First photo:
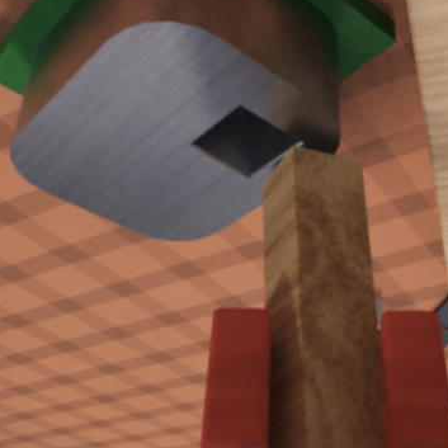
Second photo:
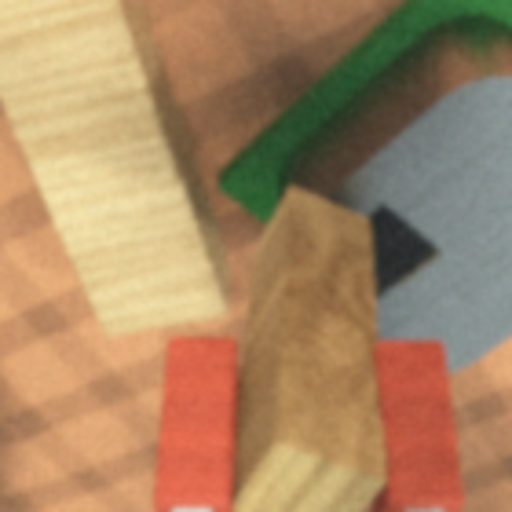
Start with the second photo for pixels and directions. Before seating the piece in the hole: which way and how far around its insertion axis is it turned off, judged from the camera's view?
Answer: counterclockwise 18°
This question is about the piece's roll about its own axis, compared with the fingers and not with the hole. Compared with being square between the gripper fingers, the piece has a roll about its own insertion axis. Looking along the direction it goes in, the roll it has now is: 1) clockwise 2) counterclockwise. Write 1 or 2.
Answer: 1
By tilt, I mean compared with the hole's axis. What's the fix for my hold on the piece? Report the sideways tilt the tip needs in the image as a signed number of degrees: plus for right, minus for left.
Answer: -2°
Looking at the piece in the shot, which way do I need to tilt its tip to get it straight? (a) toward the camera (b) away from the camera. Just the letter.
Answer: a
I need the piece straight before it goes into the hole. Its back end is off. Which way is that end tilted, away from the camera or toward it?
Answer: Toward the camera.
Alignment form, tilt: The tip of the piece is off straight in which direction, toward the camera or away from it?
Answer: The tip is off straight by 3° away from the camera.
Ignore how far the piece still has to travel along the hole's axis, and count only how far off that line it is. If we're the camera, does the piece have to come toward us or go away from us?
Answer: away from us
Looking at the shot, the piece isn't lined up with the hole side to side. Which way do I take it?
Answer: Right
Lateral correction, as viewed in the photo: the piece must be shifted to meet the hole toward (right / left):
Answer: Right
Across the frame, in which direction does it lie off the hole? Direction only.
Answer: left
